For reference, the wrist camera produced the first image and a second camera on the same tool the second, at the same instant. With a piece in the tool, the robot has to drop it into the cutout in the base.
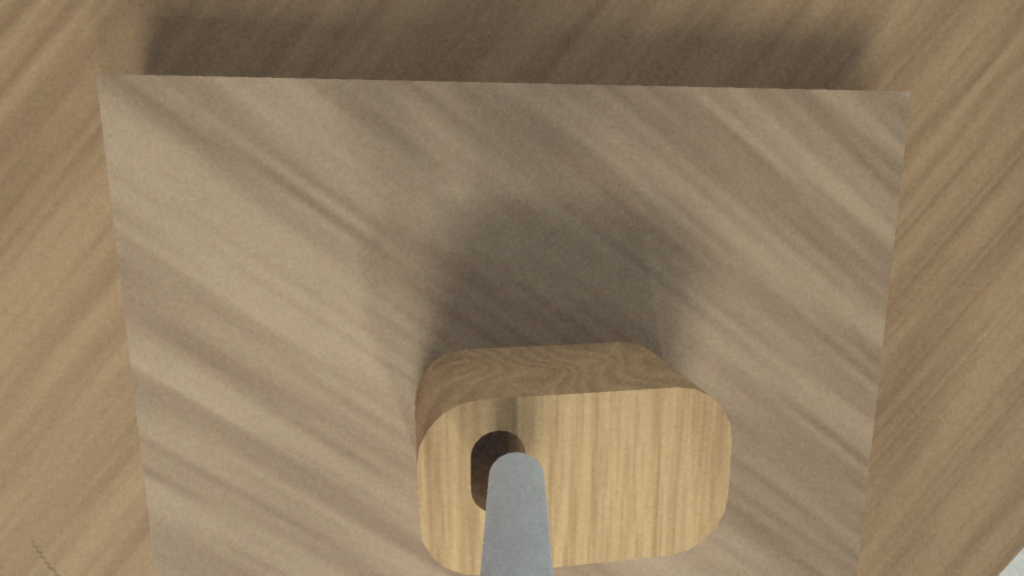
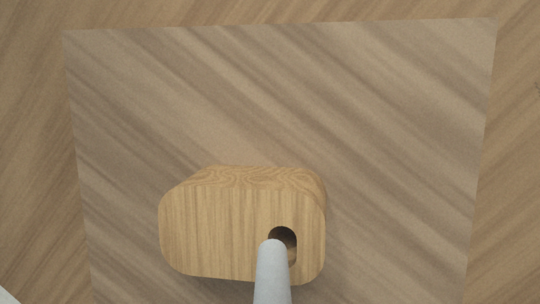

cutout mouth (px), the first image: (498, 472)
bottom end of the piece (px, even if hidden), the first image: (516, 492)
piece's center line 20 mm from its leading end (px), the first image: (516, 570)
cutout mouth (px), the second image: (282, 247)
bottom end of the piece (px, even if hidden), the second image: (272, 260)
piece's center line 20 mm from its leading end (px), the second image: (272, 301)
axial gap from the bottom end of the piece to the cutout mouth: 7.9 mm
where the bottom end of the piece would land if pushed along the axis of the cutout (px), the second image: (276, 247)
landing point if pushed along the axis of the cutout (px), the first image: (509, 470)
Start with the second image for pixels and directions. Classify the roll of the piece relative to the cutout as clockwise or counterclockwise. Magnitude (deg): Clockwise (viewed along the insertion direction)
0°
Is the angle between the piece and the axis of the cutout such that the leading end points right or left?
left
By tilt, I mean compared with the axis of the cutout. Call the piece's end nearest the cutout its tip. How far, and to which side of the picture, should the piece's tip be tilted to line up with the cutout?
9° to the right
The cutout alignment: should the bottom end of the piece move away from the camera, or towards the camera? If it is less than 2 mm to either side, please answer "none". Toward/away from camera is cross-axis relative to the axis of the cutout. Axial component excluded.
none
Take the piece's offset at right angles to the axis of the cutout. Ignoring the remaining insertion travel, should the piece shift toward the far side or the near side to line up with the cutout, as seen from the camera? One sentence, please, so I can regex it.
It should shift toward the near side.
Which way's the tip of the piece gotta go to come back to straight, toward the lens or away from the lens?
Toward
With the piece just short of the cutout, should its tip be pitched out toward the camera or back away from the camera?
Out toward the camera
